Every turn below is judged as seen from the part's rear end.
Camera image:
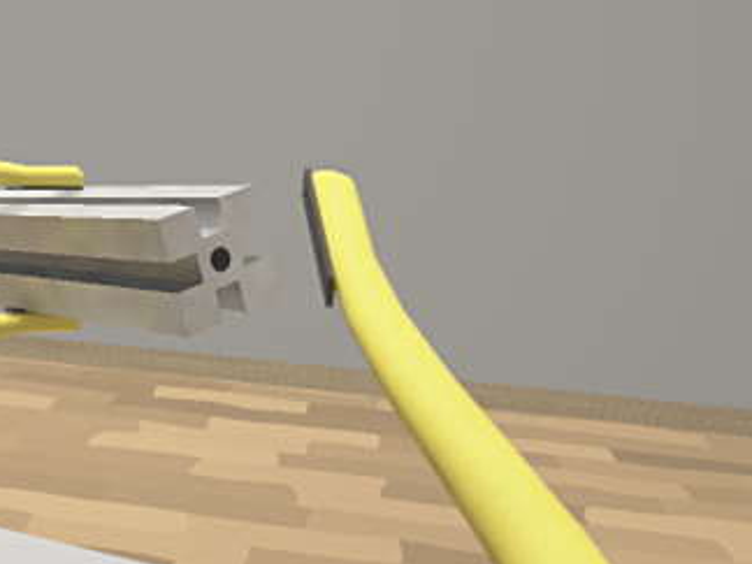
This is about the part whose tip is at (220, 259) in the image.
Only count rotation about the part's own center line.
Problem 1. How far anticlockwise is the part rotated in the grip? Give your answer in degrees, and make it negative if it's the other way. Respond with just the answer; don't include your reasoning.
-16
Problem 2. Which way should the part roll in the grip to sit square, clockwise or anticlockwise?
Anticlockwise
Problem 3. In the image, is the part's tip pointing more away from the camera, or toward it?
Toward
